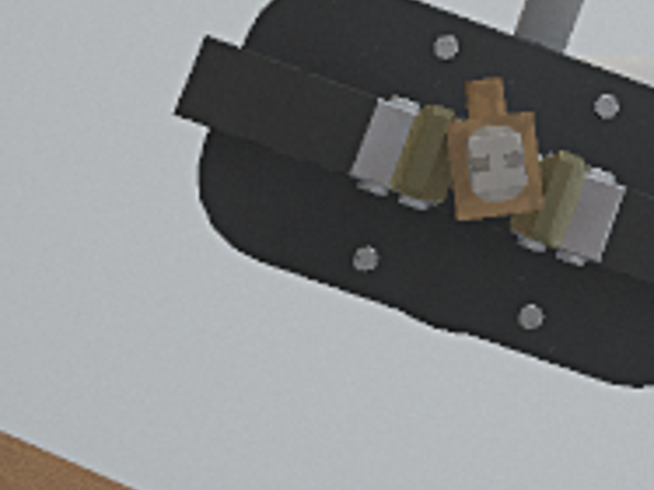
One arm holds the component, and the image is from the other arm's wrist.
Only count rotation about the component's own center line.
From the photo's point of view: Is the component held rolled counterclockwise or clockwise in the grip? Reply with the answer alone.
Counterclockwise
